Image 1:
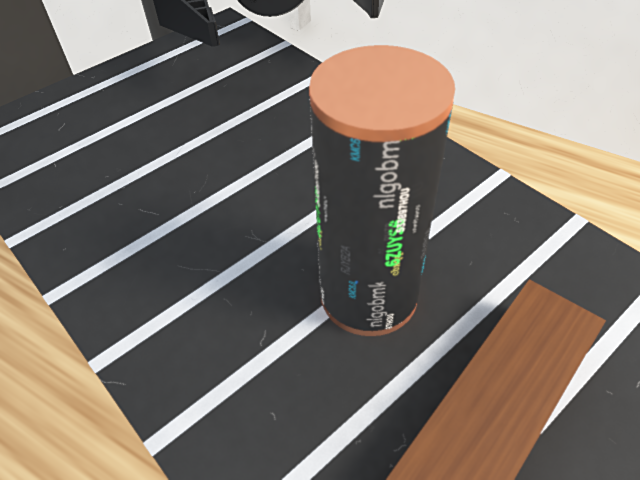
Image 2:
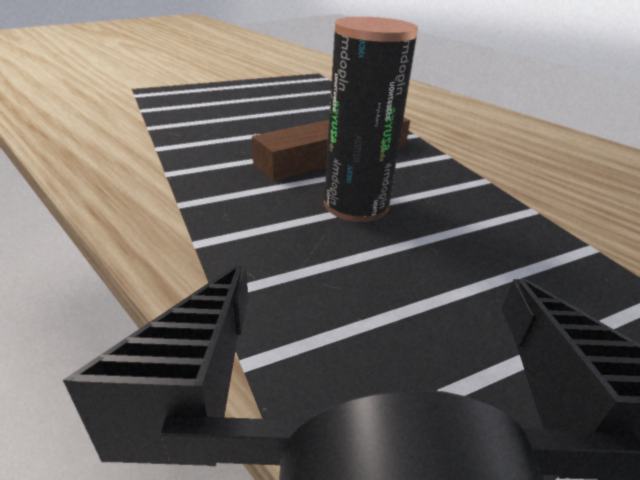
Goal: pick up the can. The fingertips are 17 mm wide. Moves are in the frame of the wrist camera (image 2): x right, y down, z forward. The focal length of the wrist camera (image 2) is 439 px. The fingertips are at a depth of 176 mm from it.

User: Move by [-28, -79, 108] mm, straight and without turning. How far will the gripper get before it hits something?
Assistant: All the way

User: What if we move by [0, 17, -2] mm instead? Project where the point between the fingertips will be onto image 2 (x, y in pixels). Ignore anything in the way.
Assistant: [378, 332]
